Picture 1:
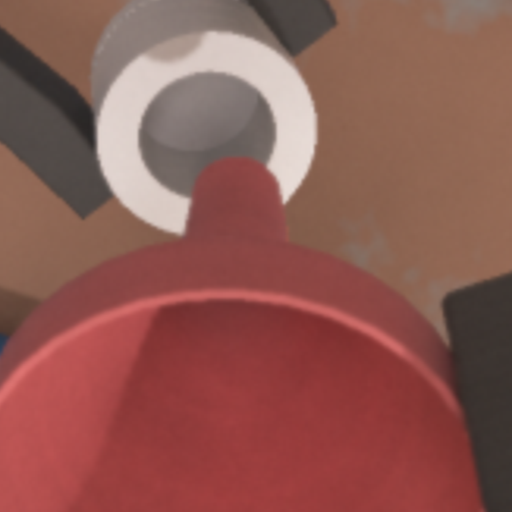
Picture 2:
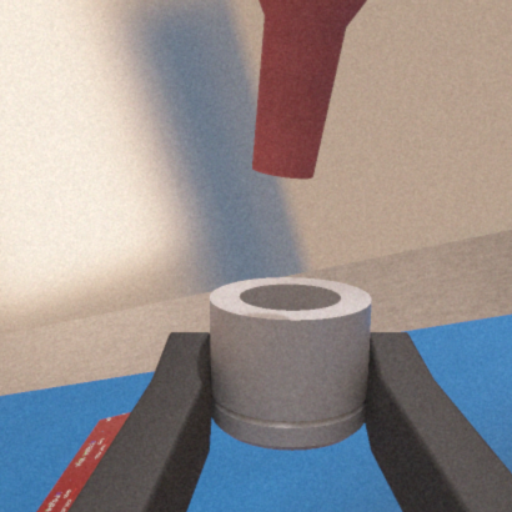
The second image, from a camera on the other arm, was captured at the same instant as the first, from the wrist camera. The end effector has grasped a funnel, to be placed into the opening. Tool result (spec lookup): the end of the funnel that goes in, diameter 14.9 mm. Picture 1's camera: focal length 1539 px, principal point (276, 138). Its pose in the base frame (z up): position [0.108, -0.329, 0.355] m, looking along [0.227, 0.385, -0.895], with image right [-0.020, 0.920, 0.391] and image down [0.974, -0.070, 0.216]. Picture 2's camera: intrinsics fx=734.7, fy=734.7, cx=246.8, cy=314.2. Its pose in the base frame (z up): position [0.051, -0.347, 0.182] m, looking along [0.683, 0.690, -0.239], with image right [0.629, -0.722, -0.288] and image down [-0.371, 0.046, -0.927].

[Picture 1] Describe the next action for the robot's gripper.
Tilt the funnel's rear end 8° right, pivoting on its tip. Then push it straight in.
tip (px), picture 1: (237, 196)
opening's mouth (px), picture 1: (207, 136)
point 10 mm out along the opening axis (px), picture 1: (215, 163)
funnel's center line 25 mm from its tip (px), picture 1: (233, 292)
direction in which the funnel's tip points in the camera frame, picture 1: [-0.01, -0.42, 0.91]
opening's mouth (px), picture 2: (290, 296)
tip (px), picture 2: (282, 172)
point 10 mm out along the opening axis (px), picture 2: (290, 247)
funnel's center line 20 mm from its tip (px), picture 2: (299, 63)
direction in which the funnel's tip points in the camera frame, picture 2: [-0.13, 0.93, 0.34]
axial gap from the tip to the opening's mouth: 25 mm
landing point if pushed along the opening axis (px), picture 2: (280, 297)
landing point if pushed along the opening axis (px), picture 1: (215, 126)
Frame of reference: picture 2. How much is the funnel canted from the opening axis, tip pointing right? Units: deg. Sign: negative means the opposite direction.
-8
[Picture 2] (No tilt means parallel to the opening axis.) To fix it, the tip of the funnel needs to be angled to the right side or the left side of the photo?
It needs to be angled to the right side.
